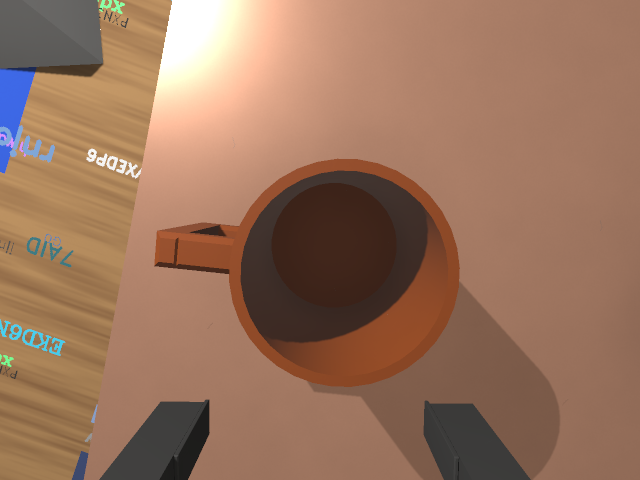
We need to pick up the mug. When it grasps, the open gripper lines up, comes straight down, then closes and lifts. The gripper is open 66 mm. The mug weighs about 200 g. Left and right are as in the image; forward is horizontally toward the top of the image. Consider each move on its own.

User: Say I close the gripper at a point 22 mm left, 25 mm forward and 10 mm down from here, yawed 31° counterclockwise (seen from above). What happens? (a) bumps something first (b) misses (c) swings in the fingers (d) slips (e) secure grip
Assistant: e

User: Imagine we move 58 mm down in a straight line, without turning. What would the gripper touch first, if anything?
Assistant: Nothing

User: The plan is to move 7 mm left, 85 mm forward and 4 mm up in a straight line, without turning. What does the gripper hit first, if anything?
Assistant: Nothing

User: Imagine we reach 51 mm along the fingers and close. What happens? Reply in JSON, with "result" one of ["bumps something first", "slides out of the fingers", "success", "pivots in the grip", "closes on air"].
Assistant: {"result": "closes on air"}

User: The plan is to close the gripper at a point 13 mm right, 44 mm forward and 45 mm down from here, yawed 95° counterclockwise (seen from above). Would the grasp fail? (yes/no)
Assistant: yes

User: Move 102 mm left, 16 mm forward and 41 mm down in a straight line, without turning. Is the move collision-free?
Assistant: No

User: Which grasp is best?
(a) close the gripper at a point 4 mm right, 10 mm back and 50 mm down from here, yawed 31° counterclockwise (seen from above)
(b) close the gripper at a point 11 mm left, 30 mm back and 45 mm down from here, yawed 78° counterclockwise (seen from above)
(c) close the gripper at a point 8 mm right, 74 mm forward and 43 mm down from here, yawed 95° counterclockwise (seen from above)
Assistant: (c)
